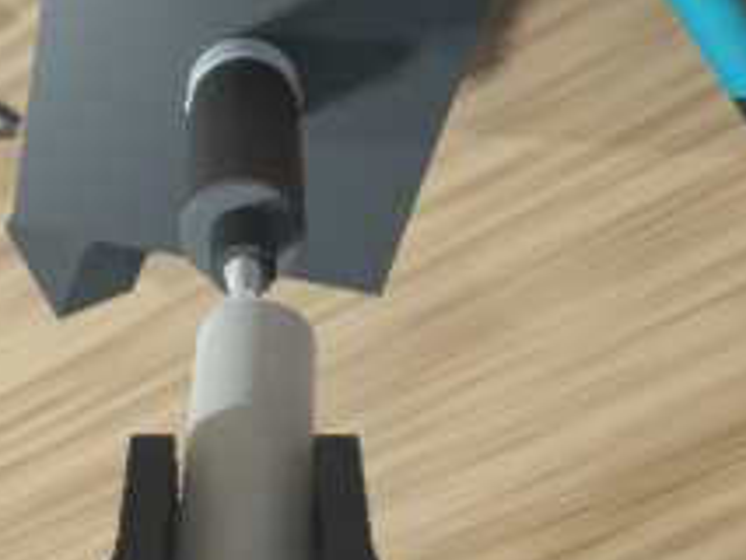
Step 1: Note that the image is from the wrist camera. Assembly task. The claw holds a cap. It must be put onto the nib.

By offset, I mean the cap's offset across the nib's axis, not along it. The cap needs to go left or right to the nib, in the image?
Left
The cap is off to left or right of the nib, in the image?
Right
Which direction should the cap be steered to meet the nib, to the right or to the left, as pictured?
It should be steered to the left.
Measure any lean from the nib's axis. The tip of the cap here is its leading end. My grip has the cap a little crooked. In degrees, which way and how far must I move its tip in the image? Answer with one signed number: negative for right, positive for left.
3°
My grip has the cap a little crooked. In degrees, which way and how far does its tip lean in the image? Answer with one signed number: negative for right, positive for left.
-3°
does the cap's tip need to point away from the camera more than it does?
yes
